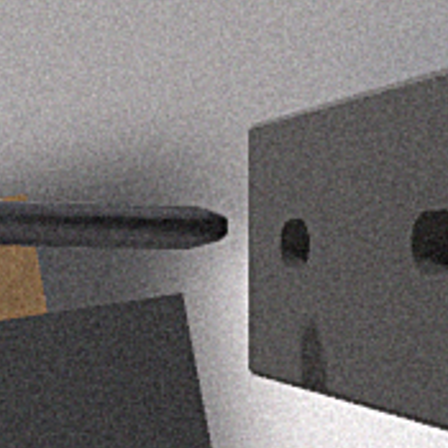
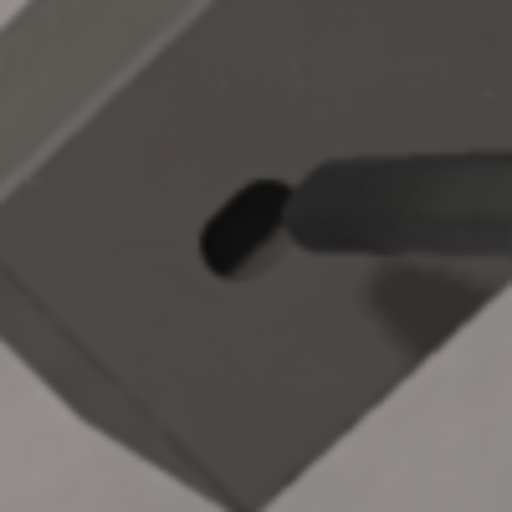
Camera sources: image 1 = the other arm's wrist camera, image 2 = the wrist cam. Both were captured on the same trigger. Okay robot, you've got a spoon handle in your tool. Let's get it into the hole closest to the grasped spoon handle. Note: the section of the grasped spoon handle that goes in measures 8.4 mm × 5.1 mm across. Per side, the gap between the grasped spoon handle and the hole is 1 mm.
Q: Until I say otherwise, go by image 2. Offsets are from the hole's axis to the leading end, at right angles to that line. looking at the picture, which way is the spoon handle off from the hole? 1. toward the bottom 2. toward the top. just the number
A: 2
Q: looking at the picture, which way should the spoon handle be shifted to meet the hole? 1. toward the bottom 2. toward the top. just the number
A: 1
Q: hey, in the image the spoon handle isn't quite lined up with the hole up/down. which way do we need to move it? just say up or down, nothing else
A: down
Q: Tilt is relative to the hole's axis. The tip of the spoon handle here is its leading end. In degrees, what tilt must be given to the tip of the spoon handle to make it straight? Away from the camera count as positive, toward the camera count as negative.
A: +2.3°
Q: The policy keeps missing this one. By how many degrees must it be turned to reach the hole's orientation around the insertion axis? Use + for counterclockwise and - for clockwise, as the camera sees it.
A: -14.6°
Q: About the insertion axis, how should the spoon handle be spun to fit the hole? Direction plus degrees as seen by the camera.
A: CW 14.6°
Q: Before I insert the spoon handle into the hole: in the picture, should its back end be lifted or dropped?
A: Dropped
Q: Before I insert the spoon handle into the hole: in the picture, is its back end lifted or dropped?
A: Lifted
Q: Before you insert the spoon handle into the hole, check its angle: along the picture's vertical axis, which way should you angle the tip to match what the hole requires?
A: Up
